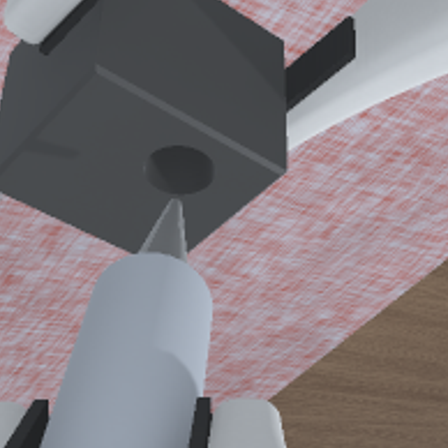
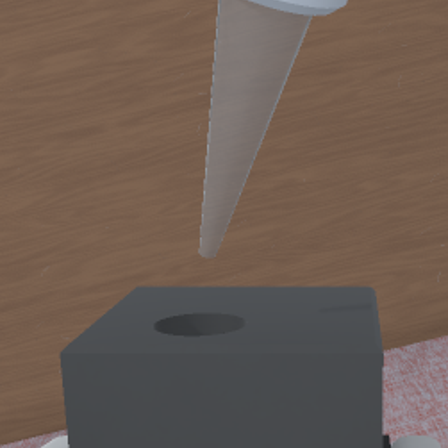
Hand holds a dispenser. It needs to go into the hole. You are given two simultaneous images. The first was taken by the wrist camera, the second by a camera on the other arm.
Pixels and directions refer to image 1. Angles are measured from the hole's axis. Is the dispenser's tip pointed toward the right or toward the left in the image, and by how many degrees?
Toward the right, 4°
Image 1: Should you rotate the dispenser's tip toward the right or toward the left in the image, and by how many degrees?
Toward the left, 4°
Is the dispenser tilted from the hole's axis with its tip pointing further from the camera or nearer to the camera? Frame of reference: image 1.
further
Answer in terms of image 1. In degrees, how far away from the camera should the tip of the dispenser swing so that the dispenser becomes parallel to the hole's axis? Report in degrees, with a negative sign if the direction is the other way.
-25
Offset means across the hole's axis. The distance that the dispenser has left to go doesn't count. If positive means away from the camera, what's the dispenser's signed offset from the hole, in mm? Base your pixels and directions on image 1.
-2.0 mm
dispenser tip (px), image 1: (175, 204)
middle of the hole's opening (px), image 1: (179, 170)
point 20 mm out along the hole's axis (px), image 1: (173, 283)
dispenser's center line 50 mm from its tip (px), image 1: (127, 415)
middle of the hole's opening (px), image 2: (200, 324)
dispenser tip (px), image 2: (207, 253)
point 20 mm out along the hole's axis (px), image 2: (191, 137)
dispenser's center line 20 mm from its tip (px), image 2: (249, 73)
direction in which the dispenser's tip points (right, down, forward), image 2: [-0.29, 0.79, 0.54]
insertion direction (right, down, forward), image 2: [0.00, 0.96, 0.26]
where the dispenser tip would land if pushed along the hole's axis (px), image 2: (210, 327)
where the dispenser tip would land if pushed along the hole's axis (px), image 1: (177, 161)
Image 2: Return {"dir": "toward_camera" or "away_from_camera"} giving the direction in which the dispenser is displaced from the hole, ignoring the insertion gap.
{"dir": "toward_camera"}
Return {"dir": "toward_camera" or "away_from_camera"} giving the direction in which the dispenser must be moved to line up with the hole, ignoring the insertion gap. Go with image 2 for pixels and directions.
{"dir": "away_from_camera"}
